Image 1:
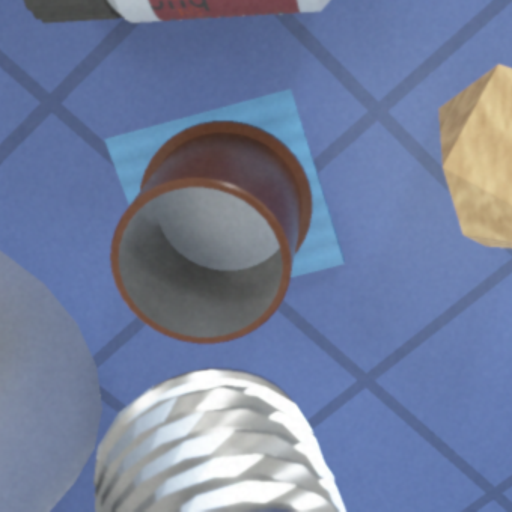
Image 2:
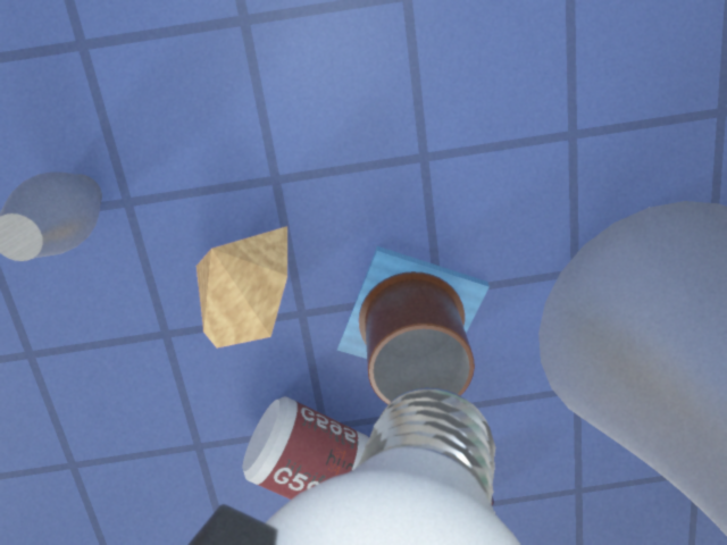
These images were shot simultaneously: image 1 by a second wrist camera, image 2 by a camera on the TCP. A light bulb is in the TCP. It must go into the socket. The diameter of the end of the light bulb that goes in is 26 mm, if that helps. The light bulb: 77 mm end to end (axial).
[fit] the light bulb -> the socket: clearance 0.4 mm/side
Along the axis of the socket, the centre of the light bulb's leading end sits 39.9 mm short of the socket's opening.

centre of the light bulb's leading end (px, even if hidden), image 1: (204, 457)
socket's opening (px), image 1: (200, 264)
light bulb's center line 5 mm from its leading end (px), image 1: (210, 484)
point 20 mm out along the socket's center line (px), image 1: (174, 325)
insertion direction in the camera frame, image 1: [0.00, -0.29, 0.96]
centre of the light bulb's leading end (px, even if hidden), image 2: (433, 440)
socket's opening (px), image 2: (421, 370)
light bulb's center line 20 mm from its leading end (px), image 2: (421, 495)
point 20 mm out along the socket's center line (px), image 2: (430, 416)
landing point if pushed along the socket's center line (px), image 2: (414, 340)
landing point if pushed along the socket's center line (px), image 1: (247, 301)
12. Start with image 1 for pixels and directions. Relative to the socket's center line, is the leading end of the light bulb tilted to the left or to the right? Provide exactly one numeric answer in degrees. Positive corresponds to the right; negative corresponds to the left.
-17
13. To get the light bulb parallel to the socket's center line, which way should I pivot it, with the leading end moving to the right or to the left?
right
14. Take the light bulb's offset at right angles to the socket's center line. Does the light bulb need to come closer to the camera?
Yes.
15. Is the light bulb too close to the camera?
No.
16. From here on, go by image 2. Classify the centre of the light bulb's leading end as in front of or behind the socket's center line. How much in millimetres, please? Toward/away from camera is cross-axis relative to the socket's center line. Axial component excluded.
10.0 mm in front
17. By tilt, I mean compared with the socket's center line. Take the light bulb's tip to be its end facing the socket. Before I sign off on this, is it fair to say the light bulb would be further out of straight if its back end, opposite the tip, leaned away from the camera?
No
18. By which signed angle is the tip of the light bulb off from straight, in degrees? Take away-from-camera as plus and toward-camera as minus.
+14°
